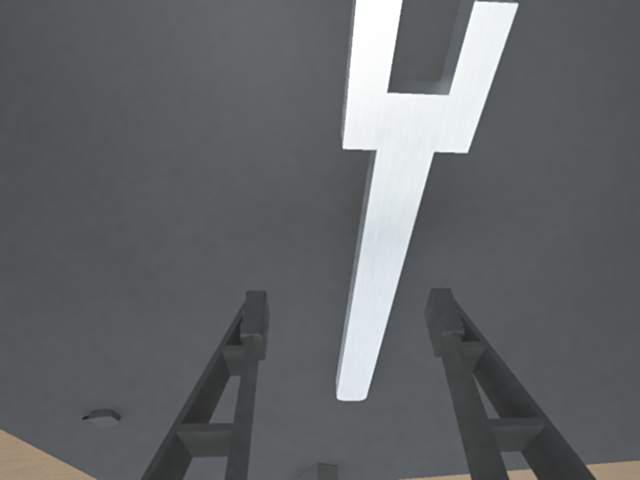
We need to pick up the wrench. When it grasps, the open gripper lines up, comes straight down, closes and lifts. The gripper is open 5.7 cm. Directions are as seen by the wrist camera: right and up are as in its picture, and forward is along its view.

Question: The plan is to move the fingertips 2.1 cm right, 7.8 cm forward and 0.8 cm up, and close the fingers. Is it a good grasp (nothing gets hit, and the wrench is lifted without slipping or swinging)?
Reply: Yes
